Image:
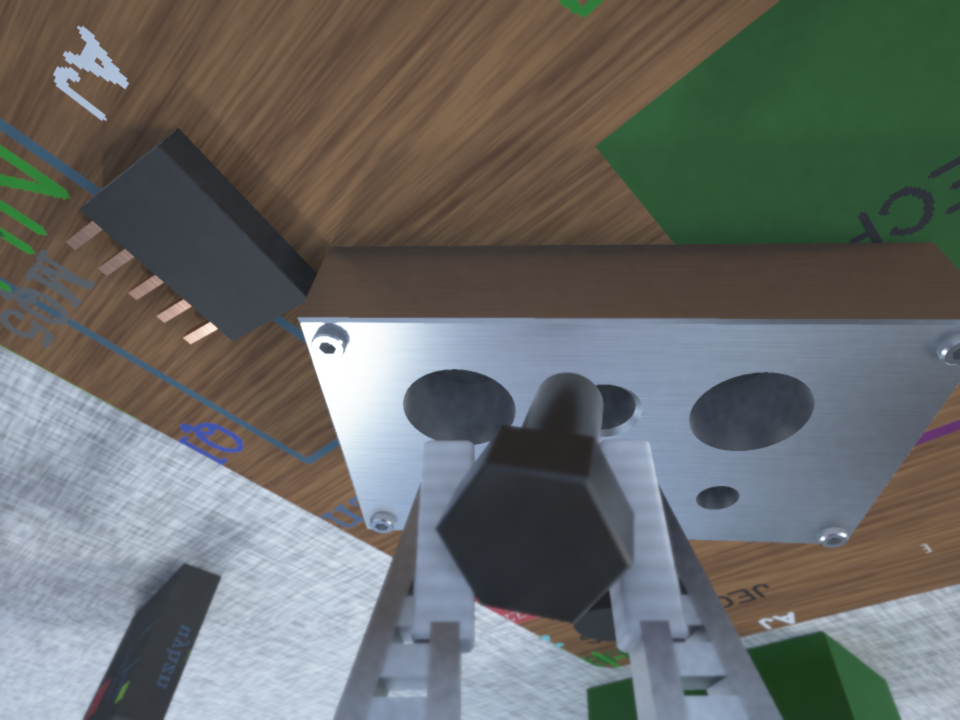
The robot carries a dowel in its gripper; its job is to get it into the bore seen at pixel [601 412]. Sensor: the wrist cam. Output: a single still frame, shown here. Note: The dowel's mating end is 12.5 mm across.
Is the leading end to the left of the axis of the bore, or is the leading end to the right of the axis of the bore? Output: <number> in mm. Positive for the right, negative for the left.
-6

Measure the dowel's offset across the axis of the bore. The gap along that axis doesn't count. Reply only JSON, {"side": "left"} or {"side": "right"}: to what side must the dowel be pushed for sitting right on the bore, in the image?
{"side": "right"}

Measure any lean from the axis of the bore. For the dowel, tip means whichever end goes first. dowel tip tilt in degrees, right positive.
6

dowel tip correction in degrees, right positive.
-6

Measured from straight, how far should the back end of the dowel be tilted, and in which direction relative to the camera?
24°, away from the camera

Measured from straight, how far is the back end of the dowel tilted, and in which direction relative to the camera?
24°, toward the camera

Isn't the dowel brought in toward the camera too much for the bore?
Yes
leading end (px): [568, 404]
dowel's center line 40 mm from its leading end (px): [532, 540]
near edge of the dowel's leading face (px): [566, 372]
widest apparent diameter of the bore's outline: 69 px
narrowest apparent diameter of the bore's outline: 45 px
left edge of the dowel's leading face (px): [534, 405]
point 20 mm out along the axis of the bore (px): [610, 490]
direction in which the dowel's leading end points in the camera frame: [0.24, -0.33, 0.91]
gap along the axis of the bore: 13 mm
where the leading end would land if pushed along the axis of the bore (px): [565, 354]
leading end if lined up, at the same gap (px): [607, 462]
